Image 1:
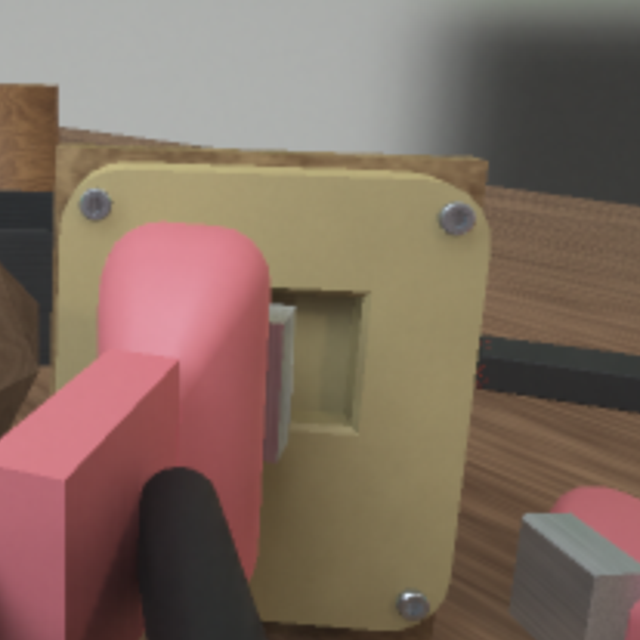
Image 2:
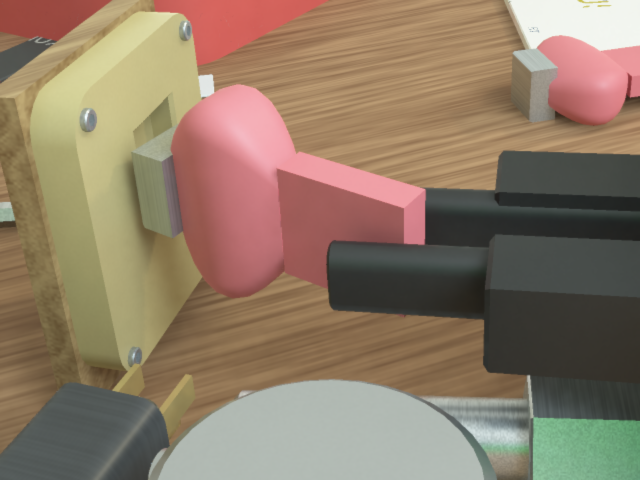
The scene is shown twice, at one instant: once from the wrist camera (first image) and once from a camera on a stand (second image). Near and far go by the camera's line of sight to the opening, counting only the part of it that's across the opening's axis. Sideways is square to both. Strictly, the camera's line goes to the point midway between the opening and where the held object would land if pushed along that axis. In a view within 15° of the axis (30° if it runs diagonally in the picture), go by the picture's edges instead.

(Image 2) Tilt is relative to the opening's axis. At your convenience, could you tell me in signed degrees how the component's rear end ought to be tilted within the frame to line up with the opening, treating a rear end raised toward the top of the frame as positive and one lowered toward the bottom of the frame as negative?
+10.7°

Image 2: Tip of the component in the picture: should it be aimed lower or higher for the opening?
lower

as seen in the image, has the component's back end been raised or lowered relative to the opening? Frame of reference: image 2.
it's been lowered.

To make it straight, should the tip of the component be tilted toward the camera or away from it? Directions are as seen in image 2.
The tip should be tilted 15.5° toward the camera.

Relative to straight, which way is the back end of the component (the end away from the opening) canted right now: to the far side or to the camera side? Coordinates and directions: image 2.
Camera side

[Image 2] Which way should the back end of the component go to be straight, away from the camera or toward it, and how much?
Away from the camera, 15.5 degrees.

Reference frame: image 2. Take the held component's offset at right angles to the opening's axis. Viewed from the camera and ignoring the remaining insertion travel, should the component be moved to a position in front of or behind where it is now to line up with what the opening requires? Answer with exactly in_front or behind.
behind

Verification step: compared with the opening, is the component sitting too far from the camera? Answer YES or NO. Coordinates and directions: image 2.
NO

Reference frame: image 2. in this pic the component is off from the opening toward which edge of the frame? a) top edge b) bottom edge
b

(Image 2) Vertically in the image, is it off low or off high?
Low

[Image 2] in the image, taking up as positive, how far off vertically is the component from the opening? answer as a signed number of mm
-4.0 mm
